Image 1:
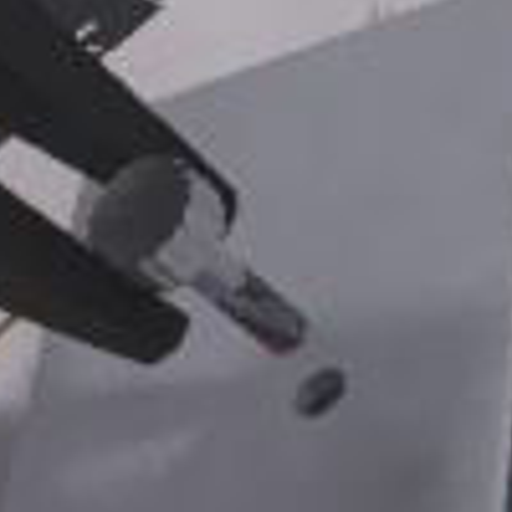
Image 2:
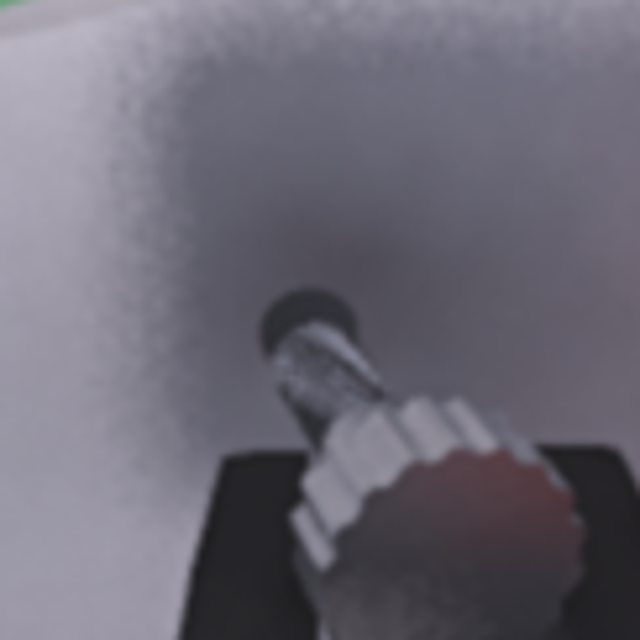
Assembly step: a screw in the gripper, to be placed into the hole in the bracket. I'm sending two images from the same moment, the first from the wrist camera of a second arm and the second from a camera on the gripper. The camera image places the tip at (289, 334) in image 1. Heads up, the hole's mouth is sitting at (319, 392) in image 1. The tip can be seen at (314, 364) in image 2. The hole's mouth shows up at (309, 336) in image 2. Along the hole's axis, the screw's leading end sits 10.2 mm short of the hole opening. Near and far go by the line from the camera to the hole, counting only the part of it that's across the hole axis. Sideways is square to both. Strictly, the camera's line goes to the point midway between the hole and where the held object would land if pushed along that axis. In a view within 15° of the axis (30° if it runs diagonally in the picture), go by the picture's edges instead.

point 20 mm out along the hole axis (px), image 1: (229, 282)
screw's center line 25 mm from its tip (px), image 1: (155, 225)
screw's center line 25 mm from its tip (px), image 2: (437, 547)
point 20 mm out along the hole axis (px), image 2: (327, 457)
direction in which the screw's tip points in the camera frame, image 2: [-0.21, -0.40, 0.89]
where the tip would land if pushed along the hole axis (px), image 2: (306, 310)
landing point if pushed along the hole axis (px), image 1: (333, 389)
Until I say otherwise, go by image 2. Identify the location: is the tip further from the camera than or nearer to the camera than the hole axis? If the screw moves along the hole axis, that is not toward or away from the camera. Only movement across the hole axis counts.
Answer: nearer
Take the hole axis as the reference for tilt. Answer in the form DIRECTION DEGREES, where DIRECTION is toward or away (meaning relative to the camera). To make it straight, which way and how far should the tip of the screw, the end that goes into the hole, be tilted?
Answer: away 2
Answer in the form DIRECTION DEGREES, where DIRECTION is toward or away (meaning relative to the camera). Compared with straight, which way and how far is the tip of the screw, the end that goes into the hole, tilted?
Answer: toward 2
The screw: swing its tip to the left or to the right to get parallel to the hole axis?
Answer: right
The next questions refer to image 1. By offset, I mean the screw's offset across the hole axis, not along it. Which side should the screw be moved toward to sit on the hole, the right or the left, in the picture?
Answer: left
